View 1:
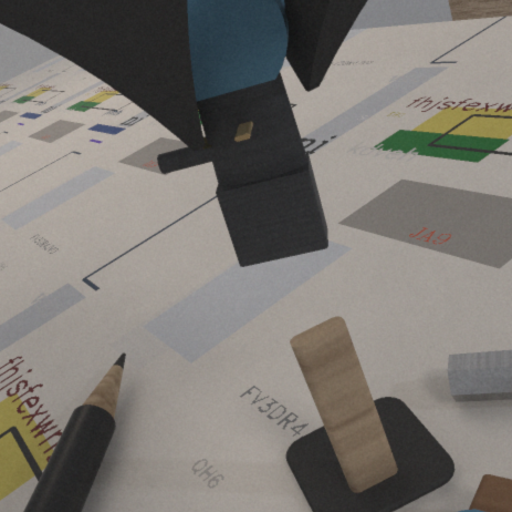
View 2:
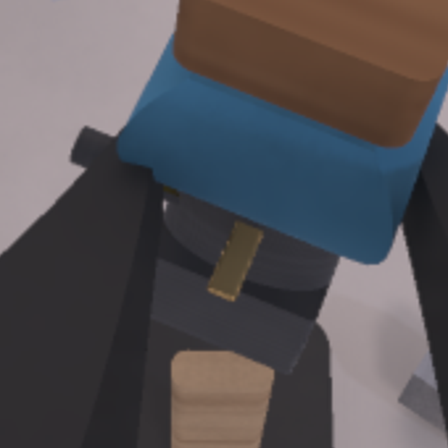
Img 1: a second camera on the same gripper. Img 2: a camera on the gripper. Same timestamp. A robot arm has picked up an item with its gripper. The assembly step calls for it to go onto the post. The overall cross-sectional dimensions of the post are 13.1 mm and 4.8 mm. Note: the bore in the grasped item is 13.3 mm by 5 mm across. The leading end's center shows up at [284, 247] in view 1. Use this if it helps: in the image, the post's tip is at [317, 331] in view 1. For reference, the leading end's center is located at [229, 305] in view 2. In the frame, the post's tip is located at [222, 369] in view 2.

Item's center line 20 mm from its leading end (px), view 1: [258, 157]
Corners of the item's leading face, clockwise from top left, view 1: [244, 245], [327, 226], [328, 248], [239, 268]
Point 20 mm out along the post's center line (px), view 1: [288, 256]
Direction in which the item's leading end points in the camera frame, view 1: [0.29, 0.84, 0.45]
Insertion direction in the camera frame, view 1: [0.36, 0.81, 0.46]
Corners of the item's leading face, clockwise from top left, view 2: [171, 236], [320, 297], [289, 377], [135, 312]
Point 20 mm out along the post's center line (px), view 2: [228, 313]
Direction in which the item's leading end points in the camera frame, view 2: [-0.12, 0.53, 0.84]
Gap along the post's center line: 22 mm
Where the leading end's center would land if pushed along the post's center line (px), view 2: [222, 369]
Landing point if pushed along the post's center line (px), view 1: [317, 331]
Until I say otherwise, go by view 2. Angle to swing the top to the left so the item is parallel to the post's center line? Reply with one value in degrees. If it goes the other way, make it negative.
+4
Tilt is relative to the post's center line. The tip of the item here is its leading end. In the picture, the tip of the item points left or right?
left
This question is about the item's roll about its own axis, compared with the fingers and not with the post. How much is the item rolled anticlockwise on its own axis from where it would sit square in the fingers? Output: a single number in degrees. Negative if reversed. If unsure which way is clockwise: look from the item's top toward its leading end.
-21
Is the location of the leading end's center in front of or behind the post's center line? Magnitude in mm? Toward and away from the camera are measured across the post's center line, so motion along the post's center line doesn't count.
0 mm
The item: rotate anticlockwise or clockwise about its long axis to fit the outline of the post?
Anticlockwise
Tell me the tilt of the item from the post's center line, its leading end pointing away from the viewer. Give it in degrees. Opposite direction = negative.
-1
